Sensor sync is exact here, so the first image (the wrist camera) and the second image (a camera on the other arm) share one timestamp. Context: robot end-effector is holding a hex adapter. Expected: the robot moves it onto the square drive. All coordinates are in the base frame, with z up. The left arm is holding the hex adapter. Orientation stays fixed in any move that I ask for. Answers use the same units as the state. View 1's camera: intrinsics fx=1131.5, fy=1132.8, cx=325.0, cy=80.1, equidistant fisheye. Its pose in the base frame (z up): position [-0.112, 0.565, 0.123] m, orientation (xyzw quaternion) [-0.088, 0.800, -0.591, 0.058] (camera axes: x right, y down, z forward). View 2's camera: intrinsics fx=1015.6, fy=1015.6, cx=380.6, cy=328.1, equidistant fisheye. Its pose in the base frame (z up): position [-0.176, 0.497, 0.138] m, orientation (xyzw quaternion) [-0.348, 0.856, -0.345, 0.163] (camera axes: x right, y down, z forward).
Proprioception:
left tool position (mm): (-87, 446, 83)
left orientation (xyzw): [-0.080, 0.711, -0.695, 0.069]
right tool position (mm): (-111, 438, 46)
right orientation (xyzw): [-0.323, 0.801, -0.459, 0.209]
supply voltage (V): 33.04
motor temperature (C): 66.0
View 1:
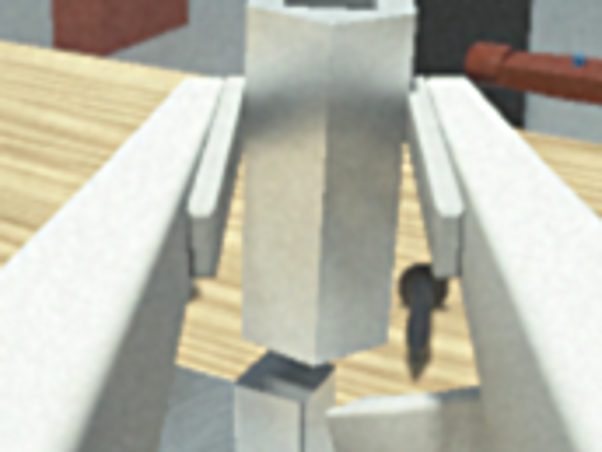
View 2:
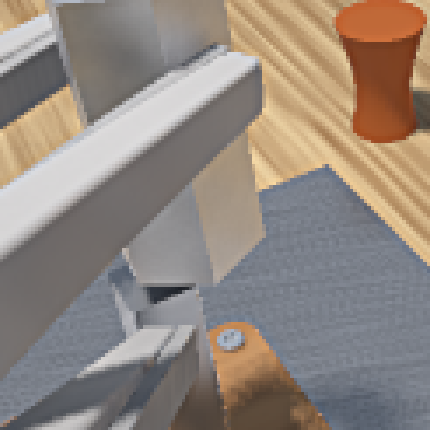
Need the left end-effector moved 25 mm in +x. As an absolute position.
(-62, 446, 83)
